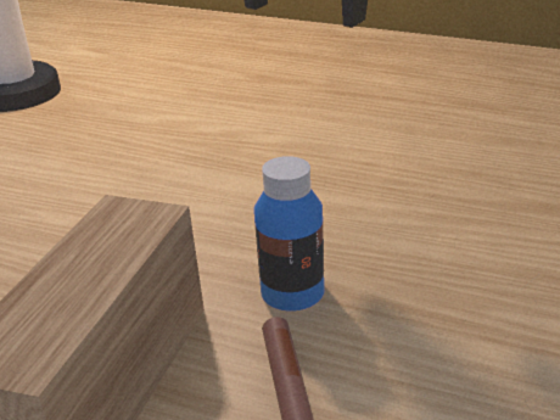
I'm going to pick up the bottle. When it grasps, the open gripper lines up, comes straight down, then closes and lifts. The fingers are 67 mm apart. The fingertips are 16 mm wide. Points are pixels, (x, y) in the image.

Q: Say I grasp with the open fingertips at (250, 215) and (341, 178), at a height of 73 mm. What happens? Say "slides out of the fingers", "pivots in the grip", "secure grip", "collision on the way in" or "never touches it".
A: secure grip
